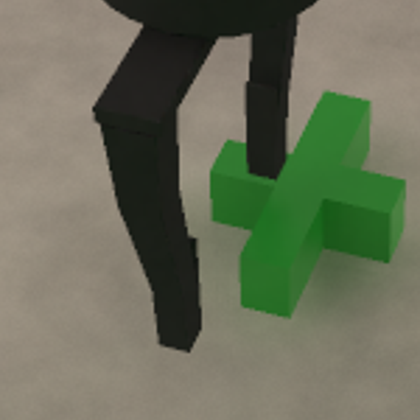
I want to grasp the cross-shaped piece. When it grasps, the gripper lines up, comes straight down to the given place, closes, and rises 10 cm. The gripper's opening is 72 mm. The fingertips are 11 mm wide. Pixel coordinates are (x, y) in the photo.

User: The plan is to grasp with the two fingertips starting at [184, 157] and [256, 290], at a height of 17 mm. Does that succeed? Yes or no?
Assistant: No
